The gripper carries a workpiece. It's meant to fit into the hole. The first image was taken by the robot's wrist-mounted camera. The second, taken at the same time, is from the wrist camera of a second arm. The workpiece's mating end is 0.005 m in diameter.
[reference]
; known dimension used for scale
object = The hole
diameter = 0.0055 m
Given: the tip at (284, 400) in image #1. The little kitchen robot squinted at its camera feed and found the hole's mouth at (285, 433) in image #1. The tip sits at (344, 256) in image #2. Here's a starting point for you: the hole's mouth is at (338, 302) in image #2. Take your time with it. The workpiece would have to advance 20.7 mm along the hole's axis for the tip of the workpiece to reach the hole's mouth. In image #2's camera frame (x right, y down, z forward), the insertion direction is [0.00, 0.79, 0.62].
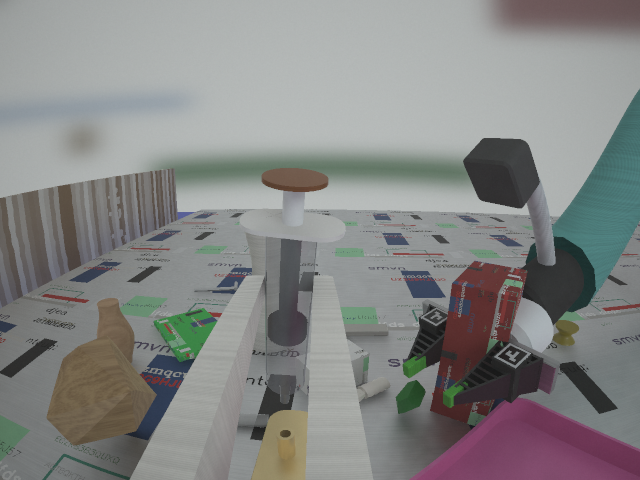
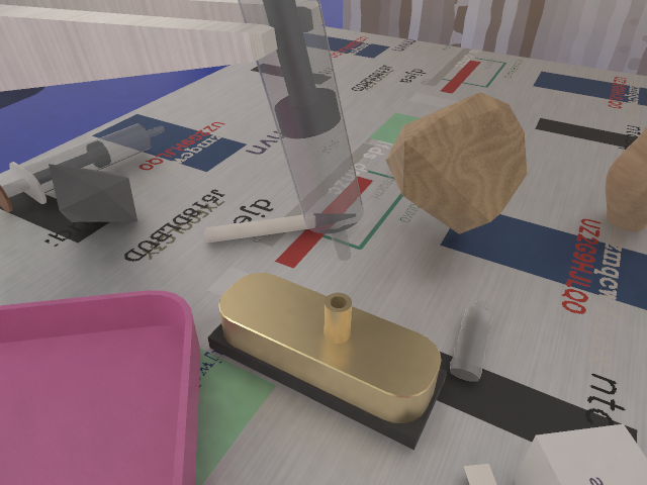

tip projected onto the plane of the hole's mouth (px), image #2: (342, 305)
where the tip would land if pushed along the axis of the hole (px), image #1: (287, 431)
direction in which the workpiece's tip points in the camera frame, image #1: [-0.08, 0.89, 0.44]
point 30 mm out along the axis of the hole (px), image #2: (340, 228)
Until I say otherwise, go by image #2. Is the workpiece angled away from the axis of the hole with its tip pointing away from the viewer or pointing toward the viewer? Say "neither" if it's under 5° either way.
neither
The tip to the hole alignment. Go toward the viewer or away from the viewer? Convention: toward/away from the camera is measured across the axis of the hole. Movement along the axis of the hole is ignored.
away
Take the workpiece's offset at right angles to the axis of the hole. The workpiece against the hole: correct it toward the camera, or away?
away
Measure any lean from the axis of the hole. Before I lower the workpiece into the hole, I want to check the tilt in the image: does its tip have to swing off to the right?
No
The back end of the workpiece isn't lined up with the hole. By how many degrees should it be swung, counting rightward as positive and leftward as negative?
+13°
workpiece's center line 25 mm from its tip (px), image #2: (326, 186)
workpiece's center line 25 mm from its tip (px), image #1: (285, 365)
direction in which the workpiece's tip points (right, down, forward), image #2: [0.22, 0.78, 0.59]
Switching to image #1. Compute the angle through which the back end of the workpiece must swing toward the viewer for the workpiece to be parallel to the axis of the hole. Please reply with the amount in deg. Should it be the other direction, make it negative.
-13
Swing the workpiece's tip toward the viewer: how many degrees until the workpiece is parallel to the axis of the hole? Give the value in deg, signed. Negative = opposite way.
13
